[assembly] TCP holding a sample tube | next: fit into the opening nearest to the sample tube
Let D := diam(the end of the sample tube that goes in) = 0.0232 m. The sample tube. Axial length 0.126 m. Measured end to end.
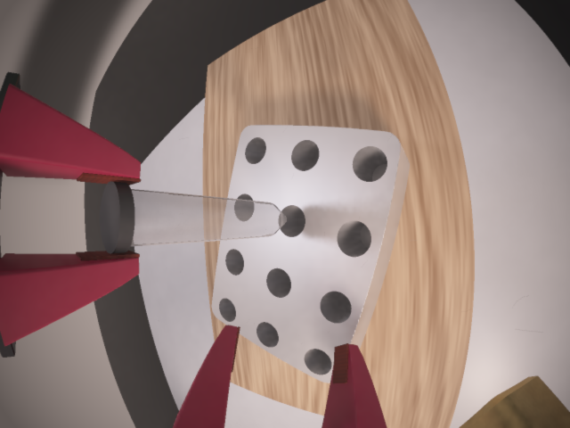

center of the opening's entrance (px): (291, 221)
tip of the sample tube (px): (283, 219)
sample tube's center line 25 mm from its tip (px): (263, 219)
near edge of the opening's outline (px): (305, 221)
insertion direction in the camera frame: [0.56, 0.03, 0.83]
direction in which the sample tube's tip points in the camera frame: [0.53, 0.02, 0.85]
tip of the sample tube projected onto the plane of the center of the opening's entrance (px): (290, 219)
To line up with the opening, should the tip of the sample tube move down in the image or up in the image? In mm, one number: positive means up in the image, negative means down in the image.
-1.1
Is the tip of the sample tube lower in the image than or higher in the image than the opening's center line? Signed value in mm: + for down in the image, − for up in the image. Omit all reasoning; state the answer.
-1.1
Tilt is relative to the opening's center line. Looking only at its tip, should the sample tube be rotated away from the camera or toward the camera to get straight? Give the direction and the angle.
Toward the camera, 1.9°
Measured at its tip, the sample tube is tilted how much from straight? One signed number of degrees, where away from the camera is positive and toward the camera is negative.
+1.9°
